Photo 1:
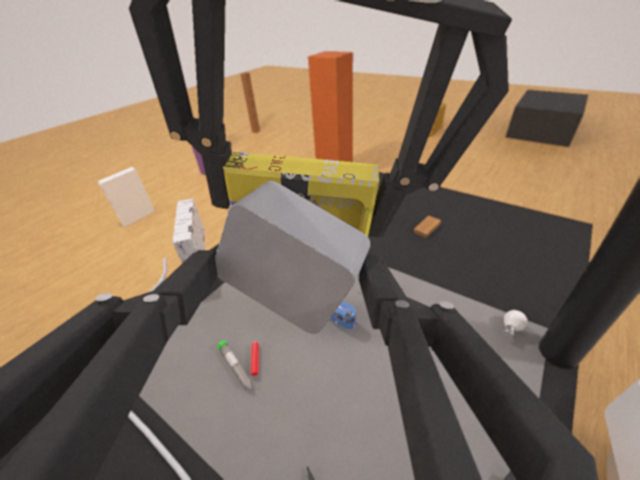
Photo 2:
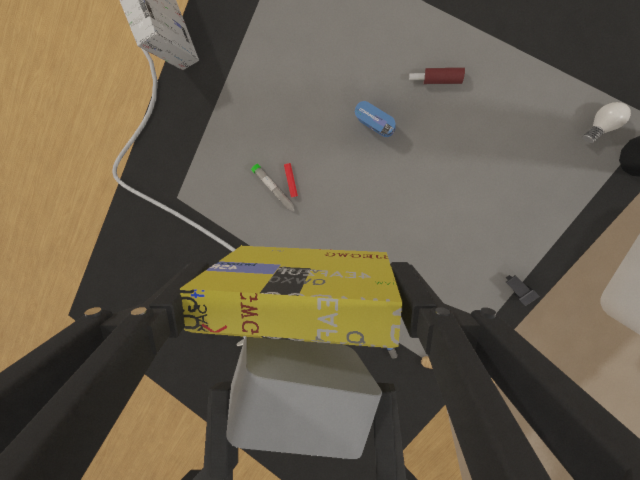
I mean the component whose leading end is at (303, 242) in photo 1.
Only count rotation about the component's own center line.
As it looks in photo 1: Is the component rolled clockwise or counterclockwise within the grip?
clockwise
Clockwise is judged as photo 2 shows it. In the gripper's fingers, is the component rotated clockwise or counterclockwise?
counterclockwise
